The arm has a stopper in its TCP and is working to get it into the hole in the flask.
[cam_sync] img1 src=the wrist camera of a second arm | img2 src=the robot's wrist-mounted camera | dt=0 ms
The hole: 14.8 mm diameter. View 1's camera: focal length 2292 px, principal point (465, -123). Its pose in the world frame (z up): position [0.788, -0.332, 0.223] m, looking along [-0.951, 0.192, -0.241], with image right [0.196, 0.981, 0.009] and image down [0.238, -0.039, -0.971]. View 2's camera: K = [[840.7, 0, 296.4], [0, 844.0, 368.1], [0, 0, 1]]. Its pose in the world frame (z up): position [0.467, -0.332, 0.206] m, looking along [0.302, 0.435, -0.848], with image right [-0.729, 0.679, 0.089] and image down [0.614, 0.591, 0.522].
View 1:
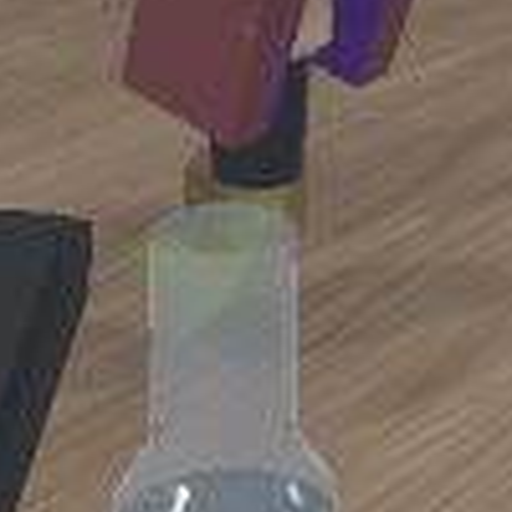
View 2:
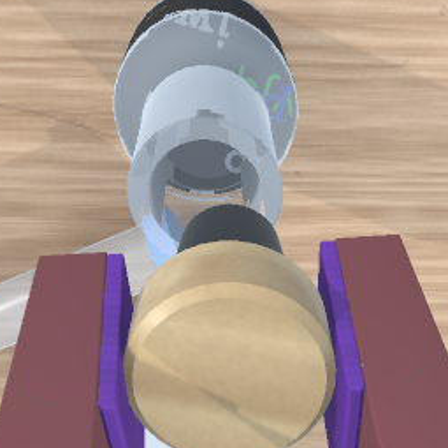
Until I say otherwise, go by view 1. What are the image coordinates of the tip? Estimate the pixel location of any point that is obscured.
(257, 171)

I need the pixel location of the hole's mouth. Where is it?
(221, 229)

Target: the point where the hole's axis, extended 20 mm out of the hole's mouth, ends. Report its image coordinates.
(219, 91)

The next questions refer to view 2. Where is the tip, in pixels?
(230, 252)

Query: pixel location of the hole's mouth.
(205, 196)

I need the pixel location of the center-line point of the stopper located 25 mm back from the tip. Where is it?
(230, 357)

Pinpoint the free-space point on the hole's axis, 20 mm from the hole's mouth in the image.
(205, 260)

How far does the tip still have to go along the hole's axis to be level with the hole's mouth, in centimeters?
0.8 cm

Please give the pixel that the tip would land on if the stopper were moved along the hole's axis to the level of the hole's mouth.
(228, 226)

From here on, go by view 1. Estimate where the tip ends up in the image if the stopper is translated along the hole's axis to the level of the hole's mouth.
(258, 229)

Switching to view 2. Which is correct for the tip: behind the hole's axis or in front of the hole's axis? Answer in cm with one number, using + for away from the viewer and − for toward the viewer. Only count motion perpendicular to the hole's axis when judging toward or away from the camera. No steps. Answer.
0.4

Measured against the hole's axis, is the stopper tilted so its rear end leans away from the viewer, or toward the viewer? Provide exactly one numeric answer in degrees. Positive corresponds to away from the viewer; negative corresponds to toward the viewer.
1

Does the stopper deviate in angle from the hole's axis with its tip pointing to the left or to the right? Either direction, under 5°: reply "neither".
neither

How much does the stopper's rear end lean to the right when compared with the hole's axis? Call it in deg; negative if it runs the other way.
-1

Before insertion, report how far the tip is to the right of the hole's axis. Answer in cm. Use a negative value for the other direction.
0.3

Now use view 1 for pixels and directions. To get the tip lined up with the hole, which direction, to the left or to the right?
Left
